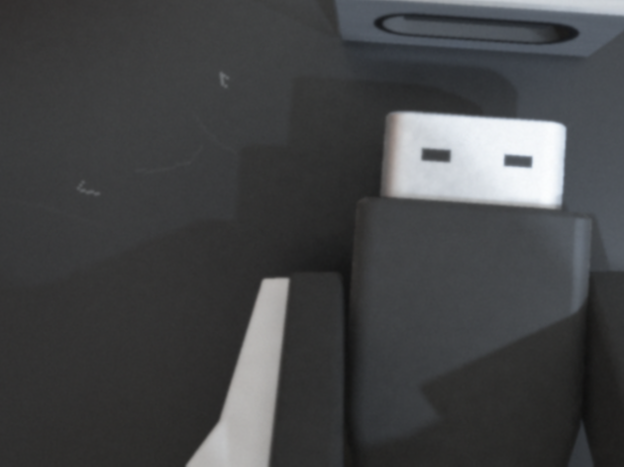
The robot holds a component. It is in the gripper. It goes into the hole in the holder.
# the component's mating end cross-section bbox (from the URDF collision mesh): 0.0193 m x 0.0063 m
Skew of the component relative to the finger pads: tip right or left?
Right

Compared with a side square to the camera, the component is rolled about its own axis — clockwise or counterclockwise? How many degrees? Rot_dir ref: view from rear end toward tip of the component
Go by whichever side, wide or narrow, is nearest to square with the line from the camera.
8.2 deg clockwise

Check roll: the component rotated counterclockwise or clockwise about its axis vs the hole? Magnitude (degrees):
0.0 deg

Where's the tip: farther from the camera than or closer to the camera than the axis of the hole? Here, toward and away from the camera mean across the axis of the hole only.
Farther

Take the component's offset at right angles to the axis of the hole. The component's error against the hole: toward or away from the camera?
Away

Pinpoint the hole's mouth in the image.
(475, 29)

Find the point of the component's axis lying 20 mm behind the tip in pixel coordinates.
(463, 306)

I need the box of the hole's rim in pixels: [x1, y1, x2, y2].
[384, 15, 569, 41]

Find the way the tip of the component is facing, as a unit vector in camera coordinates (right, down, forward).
[0.07, -1.00, 0.06]

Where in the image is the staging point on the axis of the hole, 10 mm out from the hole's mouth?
(469, 122)

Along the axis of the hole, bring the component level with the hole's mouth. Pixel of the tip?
(480, 34)
